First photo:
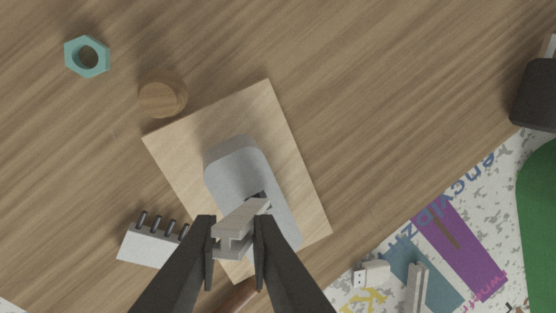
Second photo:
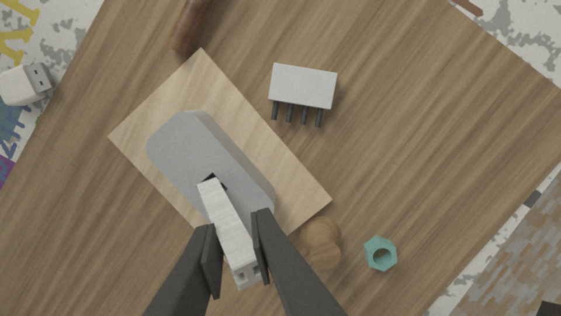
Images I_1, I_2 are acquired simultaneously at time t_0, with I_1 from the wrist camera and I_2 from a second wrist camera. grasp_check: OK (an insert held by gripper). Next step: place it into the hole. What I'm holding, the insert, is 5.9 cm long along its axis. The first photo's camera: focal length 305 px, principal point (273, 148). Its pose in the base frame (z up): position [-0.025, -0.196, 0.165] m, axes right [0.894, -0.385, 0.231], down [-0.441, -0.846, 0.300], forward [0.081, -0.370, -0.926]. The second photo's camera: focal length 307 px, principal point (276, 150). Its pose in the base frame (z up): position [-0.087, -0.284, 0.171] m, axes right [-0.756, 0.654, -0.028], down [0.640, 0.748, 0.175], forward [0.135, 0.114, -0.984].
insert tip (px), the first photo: (260, 207)
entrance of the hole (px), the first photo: (258, 203)
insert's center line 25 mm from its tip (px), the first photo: (249, 219)
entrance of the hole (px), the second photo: (212, 188)
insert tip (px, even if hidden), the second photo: (209, 188)
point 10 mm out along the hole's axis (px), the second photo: (206, 194)
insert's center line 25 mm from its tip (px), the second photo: (222, 216)
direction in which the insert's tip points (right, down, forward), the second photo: [-0.40, -0.34, 0.85]
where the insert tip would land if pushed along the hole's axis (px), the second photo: (210, 186)
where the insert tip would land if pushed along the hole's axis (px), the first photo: (259, 204)
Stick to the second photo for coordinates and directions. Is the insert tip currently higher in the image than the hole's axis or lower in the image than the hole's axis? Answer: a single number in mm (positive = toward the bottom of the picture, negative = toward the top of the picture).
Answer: -0.6
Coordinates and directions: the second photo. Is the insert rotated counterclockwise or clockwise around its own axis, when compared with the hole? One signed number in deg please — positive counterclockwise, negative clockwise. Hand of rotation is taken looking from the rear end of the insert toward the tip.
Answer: -27
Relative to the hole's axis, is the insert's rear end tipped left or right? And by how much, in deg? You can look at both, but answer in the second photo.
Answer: 25° right
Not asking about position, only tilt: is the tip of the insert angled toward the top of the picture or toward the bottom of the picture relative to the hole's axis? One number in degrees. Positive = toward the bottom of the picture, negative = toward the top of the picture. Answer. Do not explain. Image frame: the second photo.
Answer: -11
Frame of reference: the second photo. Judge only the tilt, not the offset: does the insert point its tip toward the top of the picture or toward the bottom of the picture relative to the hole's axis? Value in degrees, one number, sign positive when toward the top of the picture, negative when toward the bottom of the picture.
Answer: +11
